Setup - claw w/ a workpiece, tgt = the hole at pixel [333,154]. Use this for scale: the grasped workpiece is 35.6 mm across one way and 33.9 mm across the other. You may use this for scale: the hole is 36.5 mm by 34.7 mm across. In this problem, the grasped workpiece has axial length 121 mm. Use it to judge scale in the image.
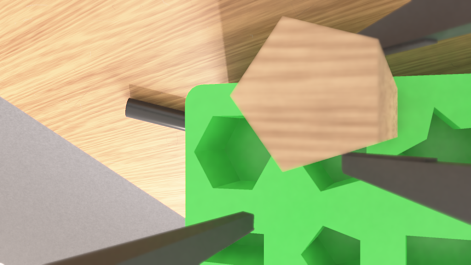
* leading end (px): (362, 113)
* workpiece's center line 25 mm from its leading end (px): (356, 110)
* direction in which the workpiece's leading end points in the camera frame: [0.36, 0.00, 0.93]
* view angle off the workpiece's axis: 6°

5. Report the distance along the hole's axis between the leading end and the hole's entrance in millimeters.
Hard to tell when looking along the axis: roughly 0 to 20 mm. A side view would settle it.
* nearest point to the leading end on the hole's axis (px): (332, 154)
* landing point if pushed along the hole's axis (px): (363, 113)

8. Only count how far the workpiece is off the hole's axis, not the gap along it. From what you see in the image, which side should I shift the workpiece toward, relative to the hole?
The left

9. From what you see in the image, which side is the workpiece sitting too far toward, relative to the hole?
The right

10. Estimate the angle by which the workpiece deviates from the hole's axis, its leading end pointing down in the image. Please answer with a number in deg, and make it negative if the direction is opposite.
0

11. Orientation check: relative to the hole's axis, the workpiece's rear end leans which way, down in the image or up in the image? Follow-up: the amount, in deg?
0°

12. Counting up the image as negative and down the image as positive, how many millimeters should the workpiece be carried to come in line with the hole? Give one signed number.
+19.2 mm

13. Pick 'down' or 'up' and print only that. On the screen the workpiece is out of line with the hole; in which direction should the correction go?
down

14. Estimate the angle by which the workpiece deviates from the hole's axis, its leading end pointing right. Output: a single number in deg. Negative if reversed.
0
